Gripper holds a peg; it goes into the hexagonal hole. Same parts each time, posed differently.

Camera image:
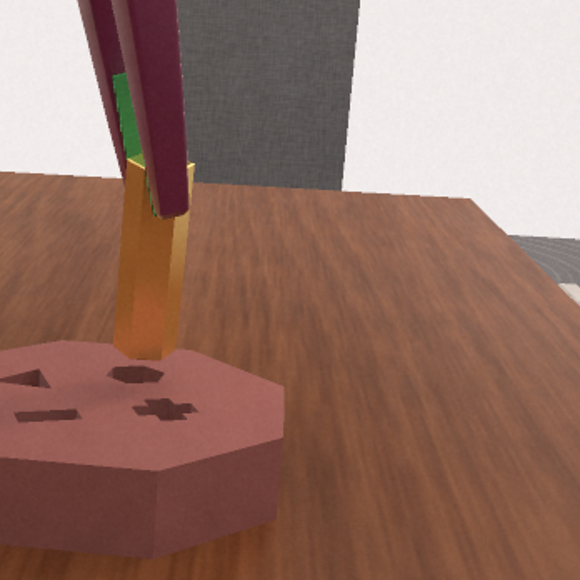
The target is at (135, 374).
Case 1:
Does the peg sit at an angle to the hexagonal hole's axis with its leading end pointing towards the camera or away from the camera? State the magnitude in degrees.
8° away
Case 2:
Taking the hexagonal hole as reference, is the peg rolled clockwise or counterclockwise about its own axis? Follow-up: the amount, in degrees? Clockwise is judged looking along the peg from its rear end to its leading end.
14° clockwise
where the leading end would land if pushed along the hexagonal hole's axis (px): (142, 384)

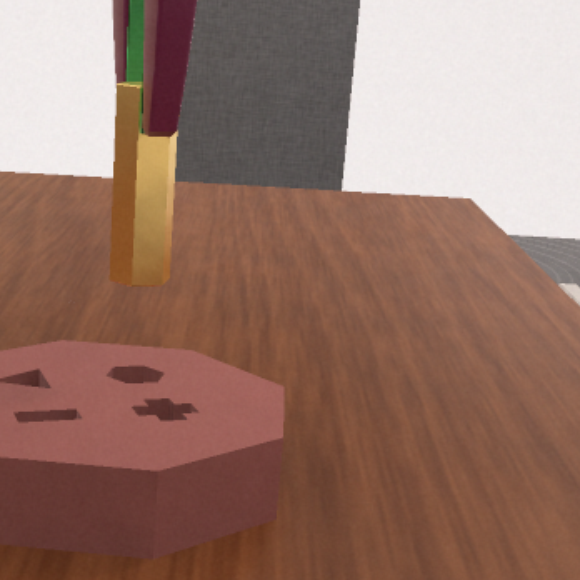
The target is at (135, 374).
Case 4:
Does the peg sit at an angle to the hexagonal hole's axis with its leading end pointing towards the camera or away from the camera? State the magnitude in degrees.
0°
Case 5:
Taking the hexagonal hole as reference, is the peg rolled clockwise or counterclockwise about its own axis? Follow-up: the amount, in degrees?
0°
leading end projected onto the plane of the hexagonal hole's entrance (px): (135, 374)

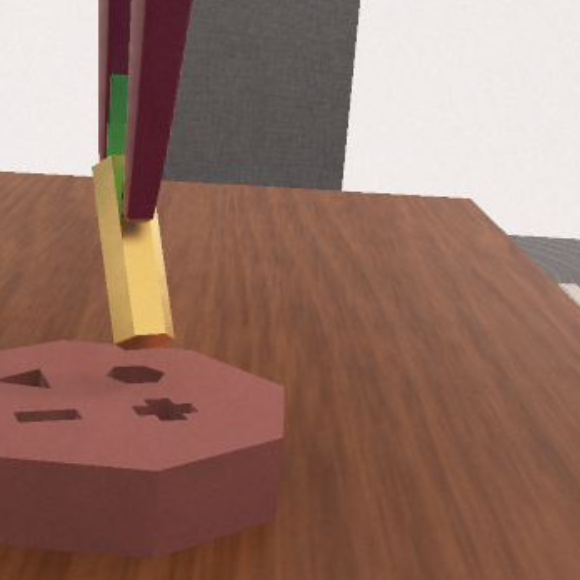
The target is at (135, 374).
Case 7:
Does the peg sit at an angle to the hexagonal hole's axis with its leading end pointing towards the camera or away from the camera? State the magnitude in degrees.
31° towards
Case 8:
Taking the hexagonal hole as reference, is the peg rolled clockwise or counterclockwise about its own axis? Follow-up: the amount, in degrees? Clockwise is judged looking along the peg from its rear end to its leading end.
2° clockwise
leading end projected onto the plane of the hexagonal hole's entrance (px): (142, 380)

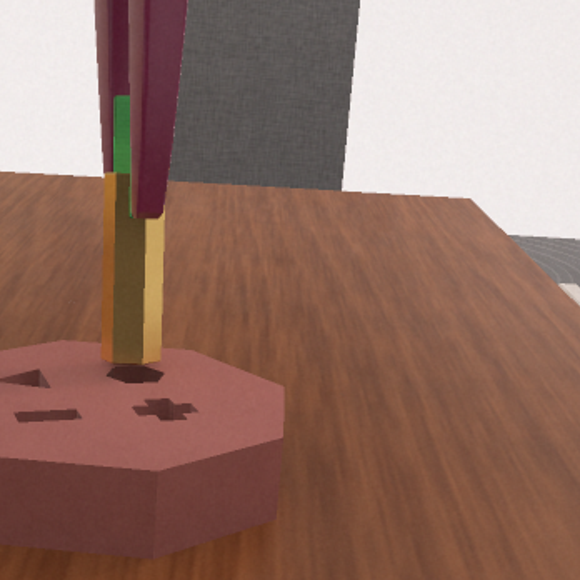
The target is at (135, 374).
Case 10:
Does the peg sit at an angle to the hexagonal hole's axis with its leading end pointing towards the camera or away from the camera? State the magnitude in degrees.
9° towards
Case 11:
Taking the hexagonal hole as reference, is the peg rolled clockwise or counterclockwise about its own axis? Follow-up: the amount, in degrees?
23° clockwise
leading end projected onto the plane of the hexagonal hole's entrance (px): (130, 369)

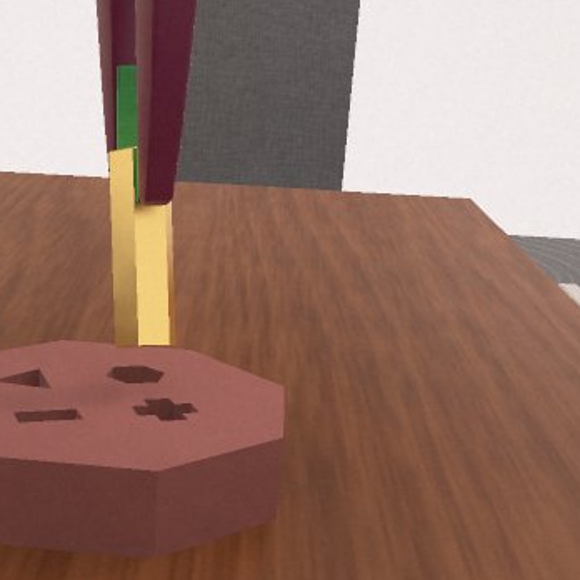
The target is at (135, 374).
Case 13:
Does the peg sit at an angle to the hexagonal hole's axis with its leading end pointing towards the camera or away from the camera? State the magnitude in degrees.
17° towards
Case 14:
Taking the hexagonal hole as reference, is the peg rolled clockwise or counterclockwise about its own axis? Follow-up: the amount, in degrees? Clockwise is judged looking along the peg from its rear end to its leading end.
2° counterclockwise
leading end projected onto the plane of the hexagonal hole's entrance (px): (143, 387)

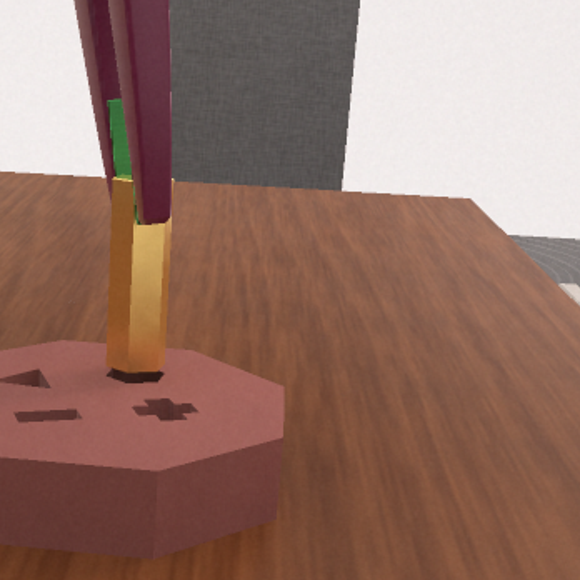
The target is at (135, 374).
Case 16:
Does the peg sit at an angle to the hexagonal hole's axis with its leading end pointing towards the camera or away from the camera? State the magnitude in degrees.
2° towards
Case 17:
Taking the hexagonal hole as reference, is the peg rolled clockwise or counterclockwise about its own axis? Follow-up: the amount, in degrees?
0°
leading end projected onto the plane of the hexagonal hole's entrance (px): (135, 374)

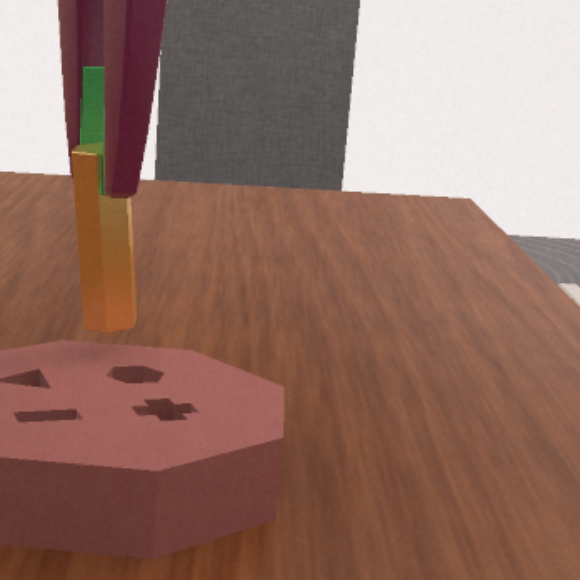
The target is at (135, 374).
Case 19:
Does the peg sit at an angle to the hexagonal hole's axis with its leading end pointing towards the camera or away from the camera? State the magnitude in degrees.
4° away
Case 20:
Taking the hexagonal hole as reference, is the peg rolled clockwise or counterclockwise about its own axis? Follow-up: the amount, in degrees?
9° counterclockwise
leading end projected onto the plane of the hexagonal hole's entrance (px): (109, 350)

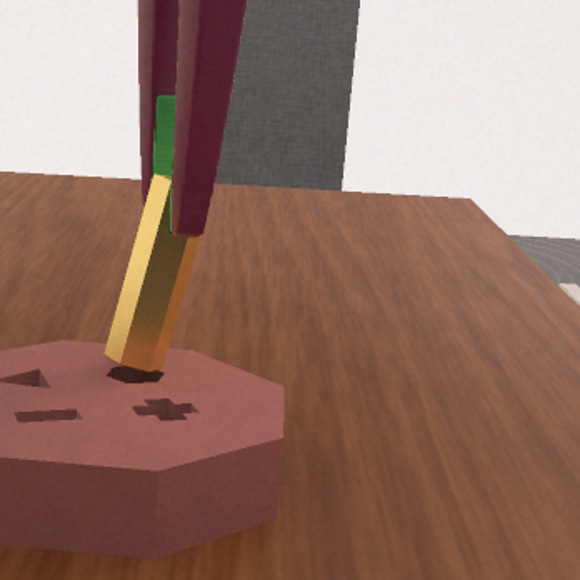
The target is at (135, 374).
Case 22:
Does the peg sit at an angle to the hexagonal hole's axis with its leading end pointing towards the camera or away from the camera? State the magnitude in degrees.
5° towards
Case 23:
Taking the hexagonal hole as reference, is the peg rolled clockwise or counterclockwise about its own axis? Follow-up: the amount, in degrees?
13° clockwise
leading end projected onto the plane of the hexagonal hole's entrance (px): (132, 371)
